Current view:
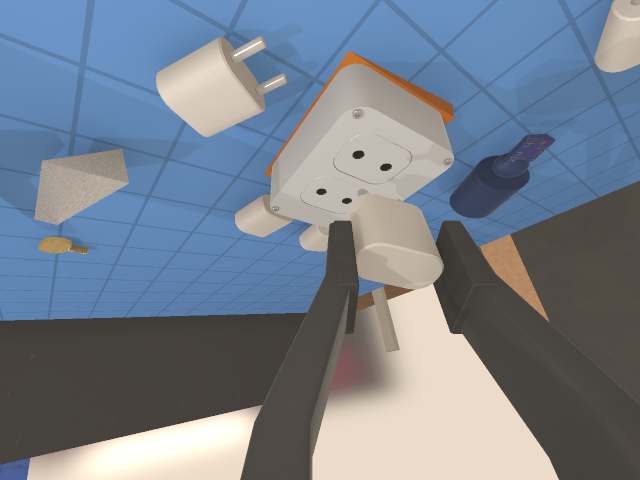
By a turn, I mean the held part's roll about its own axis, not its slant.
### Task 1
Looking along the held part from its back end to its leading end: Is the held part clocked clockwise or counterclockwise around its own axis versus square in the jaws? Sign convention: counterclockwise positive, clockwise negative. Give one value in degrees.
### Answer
-17.8
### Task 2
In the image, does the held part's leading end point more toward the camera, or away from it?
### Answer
Away
